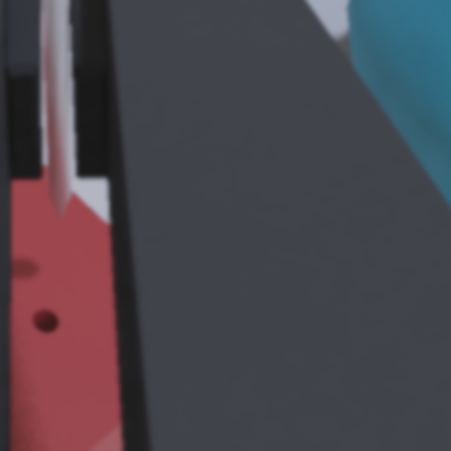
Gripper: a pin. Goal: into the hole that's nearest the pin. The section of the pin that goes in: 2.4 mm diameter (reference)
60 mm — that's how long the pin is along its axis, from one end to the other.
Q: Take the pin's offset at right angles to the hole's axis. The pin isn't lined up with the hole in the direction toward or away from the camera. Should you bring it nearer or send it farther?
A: Nearer

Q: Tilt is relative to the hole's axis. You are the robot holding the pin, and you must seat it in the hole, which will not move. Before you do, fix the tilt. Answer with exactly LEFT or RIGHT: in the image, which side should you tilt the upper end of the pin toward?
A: RIGHT
